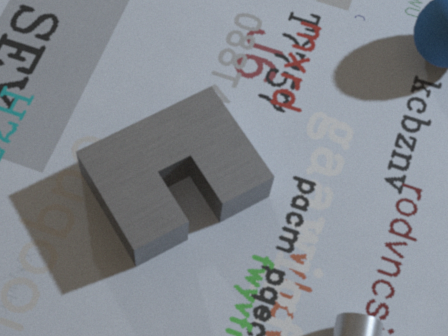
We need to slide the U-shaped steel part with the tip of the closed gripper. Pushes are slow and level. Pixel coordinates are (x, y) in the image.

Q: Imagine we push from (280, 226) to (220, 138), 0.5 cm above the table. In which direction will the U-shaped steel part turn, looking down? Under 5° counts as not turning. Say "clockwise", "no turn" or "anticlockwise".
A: anticlockwise
